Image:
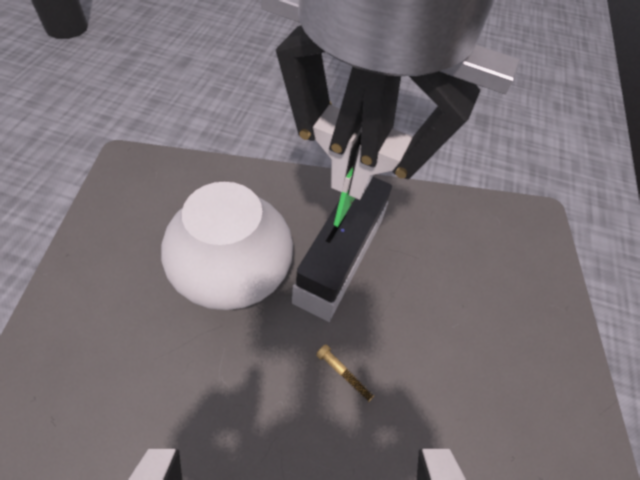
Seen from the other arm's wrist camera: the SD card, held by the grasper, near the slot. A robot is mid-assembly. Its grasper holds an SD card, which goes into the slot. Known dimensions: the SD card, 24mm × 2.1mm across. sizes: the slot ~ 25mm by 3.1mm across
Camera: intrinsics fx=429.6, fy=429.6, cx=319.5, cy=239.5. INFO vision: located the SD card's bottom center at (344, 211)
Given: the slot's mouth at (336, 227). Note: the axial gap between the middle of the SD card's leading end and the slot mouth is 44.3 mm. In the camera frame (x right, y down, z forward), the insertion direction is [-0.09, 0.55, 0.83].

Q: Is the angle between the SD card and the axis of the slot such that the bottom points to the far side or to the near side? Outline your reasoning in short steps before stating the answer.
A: If it were straight, the SD card would be seen about 38° from end-on
It's seen about 45° from end-on
Its top leans 45 - 38 = 7° to the far side, so its bottom points to the near side
=> near side

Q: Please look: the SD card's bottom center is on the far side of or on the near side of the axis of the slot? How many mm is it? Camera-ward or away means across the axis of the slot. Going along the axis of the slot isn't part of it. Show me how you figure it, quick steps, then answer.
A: Bottom at (344, 211), slot at (336, 227)
Gap along the axis ≈ 44.3 mm
Pushed straight in, it lands at (335, 255)
Its miss has a component of 27.8 px to the near side
Scale that way ≈ 1.34 px/mm
Offset = 27.8 / 1.34 = 20.7 mm
=> 20.7 mm to the near side
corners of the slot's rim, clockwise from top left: (342, 212), (346, 214), (329, 242), (325, 240)
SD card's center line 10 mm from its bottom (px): (348, 197)
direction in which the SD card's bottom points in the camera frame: [-0.14, 0.64, 0.76]
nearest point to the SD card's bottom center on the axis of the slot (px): (345, 180)
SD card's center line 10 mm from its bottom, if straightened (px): (347, 198)
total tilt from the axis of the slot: 7°
